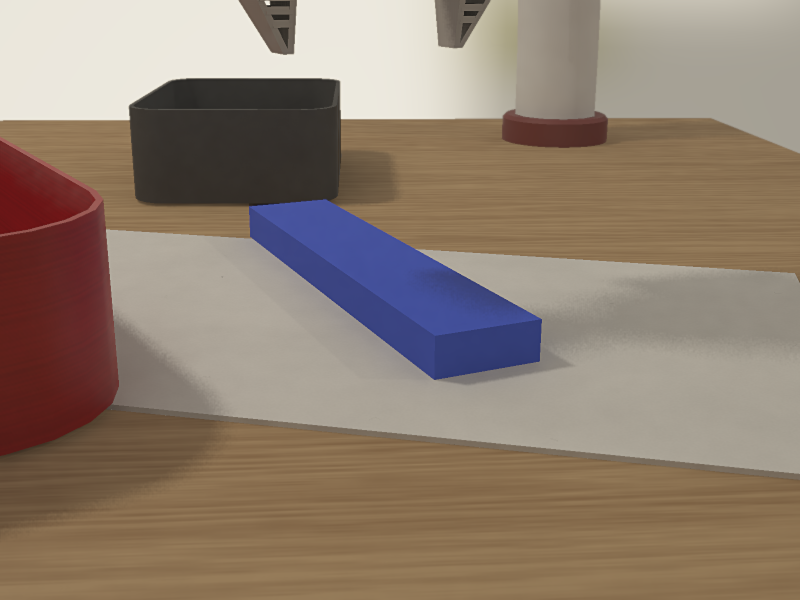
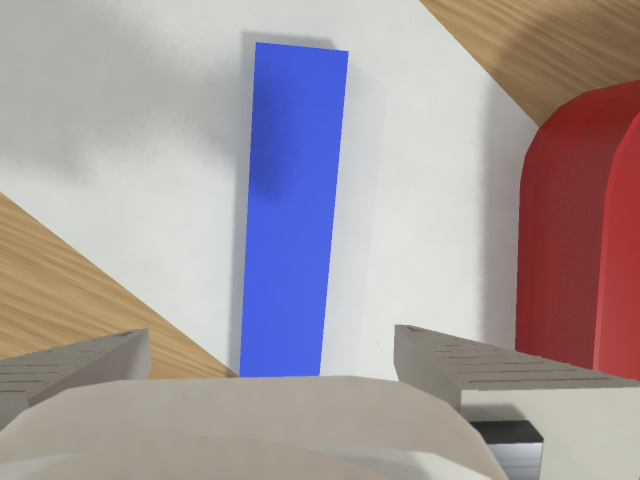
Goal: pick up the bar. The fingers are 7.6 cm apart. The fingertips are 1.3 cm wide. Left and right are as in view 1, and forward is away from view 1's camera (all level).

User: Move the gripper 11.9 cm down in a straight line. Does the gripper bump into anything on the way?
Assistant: Yes
